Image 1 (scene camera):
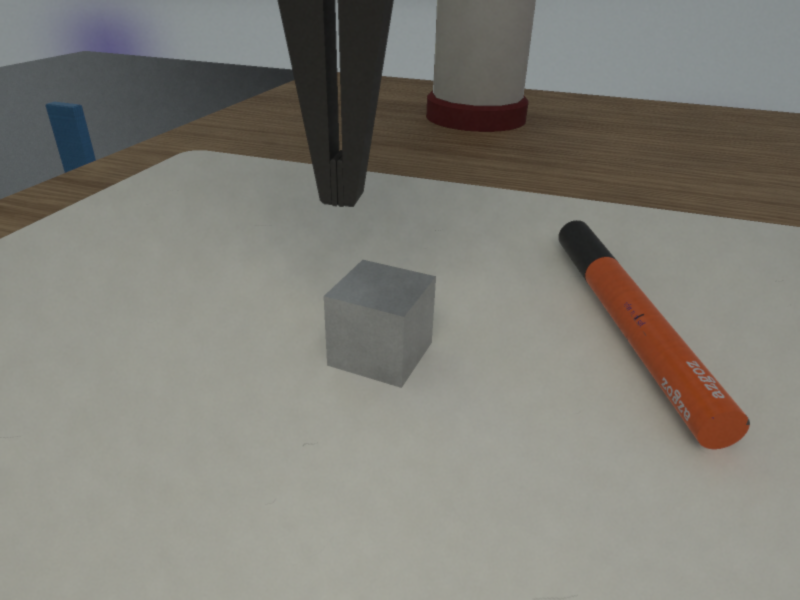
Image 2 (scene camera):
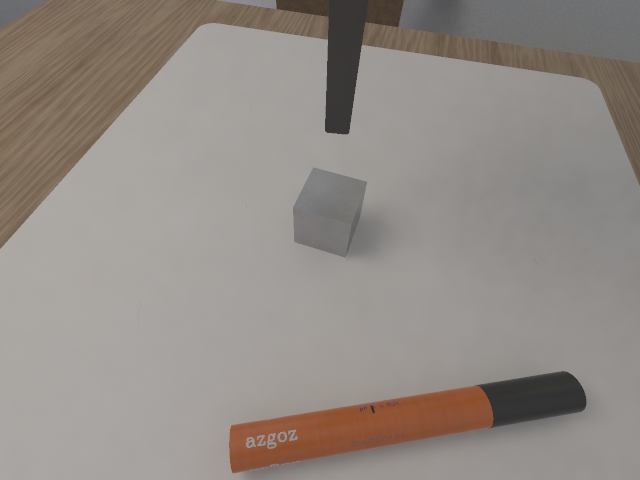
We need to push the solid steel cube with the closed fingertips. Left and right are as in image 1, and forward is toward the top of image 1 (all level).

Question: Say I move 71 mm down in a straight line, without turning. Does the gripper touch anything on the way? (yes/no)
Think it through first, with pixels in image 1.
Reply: Path of the gripper's tip: (342, 200) to (347, 371)
Height above the table: 61 mm to -11 mm
After 31 mm, a finger hits the solid steel cube at (345, 290).
Answer: yes
